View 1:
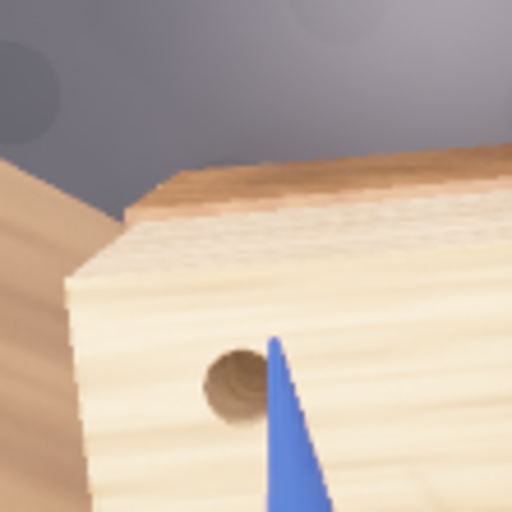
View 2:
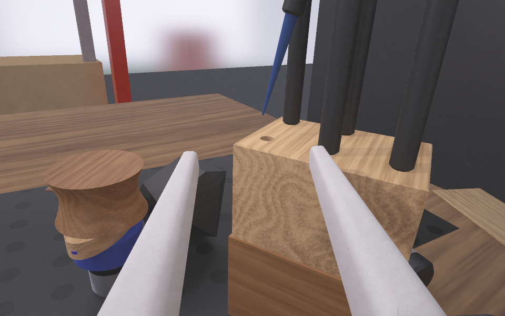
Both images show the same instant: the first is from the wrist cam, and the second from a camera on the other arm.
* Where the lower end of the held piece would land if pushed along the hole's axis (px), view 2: (261, 134)
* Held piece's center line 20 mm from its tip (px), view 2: (275, 69)
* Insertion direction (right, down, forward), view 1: [-0.02, -0.23, 0.97]
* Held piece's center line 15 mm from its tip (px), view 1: (285, 416)
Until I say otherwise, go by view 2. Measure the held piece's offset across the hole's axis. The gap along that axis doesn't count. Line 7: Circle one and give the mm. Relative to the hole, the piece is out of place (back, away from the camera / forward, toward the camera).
Back, away from the camera, 5.1 mm
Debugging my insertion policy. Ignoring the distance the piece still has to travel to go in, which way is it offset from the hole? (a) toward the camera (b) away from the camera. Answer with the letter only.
b
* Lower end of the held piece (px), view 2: (262, 114)
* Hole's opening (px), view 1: (242, 387)
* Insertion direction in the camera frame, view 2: [-0.04, 0.92, 0.40]
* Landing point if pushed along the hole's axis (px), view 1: (282, 326)
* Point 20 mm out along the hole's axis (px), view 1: (219, 434)
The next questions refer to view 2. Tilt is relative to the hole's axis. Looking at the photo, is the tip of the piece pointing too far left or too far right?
It's pointing too far left.
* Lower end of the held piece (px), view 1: (274, 343)
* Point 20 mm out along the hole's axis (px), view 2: (269, 92)
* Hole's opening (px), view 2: (267, 138)
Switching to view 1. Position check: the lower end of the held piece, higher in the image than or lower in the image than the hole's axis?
Higher
